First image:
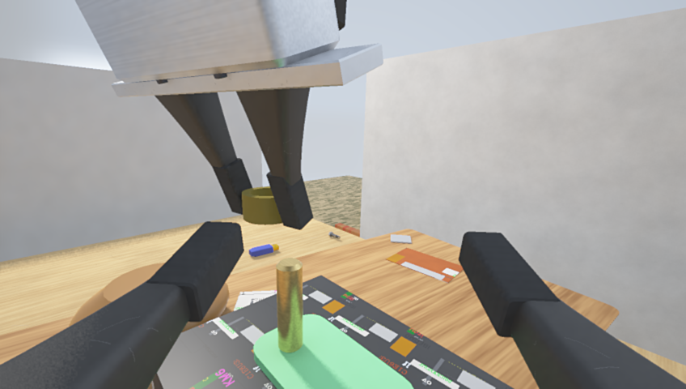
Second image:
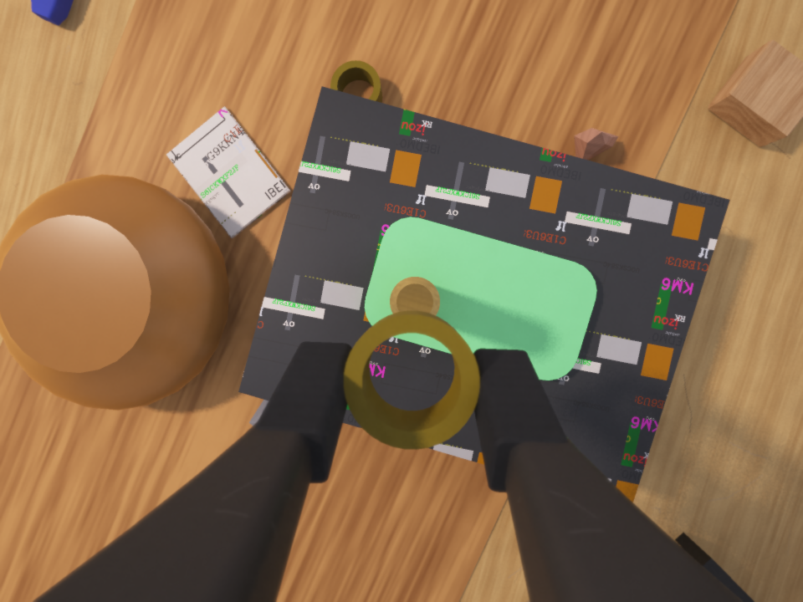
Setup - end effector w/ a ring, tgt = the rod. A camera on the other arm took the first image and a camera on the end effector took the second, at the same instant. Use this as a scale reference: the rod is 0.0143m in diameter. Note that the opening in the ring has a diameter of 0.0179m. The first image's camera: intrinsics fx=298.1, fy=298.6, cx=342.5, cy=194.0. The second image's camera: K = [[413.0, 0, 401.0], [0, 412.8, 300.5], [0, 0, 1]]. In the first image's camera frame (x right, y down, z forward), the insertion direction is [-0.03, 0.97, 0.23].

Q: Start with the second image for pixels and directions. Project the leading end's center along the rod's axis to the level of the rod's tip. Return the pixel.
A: (412, 348)
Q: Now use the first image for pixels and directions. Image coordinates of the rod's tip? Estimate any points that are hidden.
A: (289, 261)
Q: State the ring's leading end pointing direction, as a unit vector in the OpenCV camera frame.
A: [-0.03, 0.97, 0.23]
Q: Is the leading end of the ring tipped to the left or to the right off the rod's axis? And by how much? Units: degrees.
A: 0°
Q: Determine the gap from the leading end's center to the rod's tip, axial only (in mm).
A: 28.6
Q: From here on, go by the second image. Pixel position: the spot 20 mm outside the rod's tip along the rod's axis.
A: (414, 305)
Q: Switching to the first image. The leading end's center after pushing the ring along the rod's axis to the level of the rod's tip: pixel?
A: (271, 271)
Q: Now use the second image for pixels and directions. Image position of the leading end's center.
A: (411, 368)
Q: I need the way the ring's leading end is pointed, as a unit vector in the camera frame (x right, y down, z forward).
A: [0.03, -0.04, 1.00]
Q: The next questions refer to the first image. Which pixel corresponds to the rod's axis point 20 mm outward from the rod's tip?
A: (288, 226)
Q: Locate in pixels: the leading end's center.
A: (269, 216)
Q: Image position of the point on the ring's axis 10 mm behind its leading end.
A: (269, 196)
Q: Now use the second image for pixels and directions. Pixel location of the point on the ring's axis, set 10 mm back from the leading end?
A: (411, 379)
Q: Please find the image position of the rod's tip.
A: (414, 302)
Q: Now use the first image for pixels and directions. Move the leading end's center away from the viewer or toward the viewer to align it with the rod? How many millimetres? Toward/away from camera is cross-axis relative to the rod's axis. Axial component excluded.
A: 9.1 mm away
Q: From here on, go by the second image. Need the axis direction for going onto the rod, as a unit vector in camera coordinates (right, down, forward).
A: [0.03, -0.04, 1.00]
